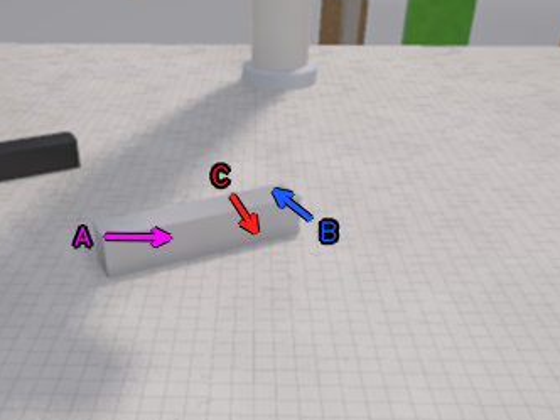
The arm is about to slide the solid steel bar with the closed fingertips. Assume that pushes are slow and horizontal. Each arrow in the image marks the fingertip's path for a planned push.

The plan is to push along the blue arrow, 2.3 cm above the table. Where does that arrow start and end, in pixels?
From [309, 218] to [275, 191]

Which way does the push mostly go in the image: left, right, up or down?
left

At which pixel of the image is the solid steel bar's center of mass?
[201, 227]

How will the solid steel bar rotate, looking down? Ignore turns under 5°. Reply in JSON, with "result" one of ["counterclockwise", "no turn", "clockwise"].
{"result": "counterclockwise"}
